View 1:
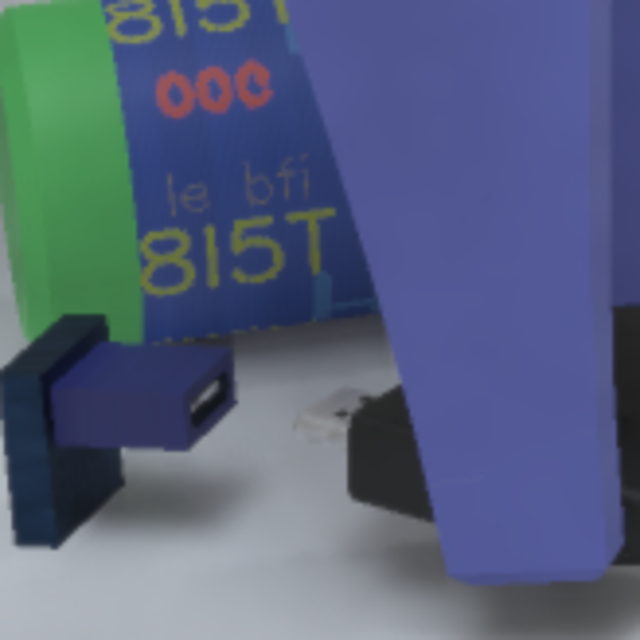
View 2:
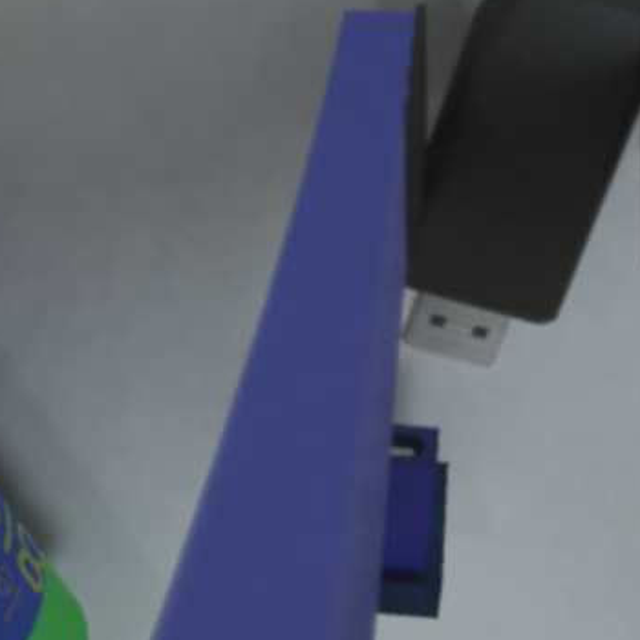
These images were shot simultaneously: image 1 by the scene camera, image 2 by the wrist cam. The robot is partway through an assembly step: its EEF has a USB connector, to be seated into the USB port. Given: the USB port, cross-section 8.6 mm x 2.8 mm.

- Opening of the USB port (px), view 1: [210, 399]
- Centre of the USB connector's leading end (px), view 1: [320, 411]
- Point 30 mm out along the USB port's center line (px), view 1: [537, 416]
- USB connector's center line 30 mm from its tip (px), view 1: [624, 496]
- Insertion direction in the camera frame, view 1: [-0.96, -0.02, 0.29]
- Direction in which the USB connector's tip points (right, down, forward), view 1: [-0.88, -0.19, 0.43]
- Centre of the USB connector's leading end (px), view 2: [447, 350]
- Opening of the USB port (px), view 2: [375, 442]
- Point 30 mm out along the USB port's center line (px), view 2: [407, 162]
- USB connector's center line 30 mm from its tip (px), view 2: [564, 42]
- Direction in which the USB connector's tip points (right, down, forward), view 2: [-0.33, 0.87, 0.37]
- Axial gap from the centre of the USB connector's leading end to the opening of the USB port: 12.4 mm
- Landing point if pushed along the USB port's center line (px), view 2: [432, 459]
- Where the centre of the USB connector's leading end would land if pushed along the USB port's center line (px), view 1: [185, 404]

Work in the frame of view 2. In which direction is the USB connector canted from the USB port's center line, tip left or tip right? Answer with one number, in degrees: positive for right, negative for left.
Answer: -11.5

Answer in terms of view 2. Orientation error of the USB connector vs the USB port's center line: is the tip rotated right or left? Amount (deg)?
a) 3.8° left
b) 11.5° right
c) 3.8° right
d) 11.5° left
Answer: d

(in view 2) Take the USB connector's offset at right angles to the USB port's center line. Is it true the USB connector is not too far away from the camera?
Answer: Yes

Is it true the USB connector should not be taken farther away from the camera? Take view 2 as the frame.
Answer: No

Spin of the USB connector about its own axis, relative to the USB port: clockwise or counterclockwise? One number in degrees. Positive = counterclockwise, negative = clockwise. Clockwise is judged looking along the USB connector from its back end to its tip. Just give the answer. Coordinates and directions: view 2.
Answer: -0.8

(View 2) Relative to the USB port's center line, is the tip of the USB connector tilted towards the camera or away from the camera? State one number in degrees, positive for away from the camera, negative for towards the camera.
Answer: -7.5

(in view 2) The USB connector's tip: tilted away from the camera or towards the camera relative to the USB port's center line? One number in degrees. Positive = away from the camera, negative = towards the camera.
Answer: -7.5

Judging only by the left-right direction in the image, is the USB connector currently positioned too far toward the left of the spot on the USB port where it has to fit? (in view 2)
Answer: No

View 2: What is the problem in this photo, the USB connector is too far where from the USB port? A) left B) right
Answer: B

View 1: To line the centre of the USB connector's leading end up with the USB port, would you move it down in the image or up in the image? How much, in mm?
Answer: Up, 0.5 mm

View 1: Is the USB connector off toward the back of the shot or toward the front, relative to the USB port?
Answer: Toward the front

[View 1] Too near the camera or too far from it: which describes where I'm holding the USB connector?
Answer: Too near the camera.
